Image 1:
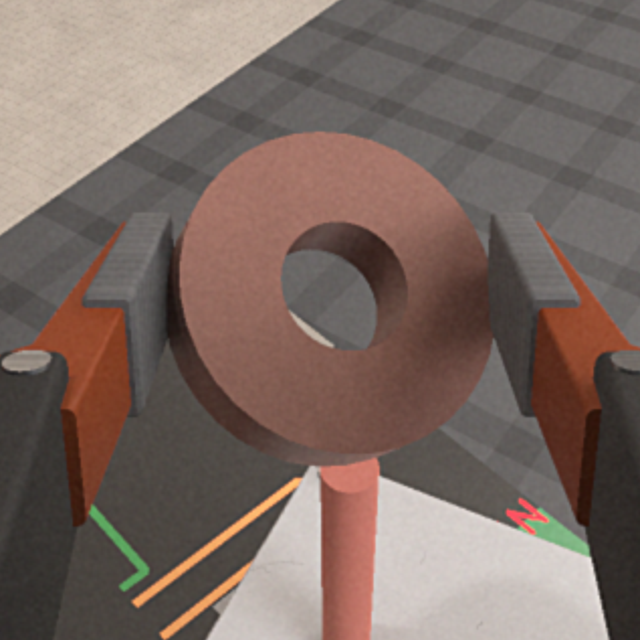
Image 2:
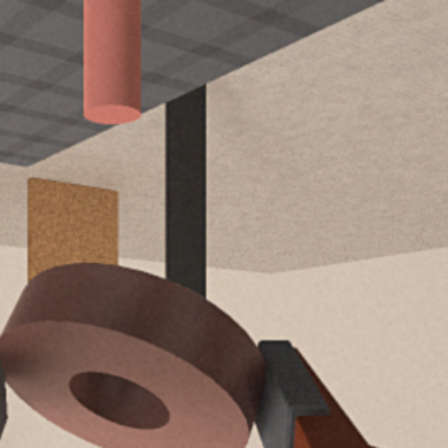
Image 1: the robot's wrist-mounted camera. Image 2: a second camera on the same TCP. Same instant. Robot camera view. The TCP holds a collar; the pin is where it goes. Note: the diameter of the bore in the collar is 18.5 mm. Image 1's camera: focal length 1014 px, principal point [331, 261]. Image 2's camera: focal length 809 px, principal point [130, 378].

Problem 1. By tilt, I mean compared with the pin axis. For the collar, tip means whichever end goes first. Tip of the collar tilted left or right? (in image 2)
Right
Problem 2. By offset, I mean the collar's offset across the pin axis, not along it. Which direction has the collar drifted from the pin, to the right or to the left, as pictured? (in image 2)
It has drifted to the right.
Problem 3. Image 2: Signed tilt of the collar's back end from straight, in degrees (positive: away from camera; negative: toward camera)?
-28°
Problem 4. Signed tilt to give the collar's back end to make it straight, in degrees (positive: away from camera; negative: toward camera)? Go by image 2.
+28°
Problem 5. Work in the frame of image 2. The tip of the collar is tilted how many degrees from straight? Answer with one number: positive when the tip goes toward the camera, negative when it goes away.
-28°
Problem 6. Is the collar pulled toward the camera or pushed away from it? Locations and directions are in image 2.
pulled
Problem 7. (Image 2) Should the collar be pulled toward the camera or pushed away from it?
pushed
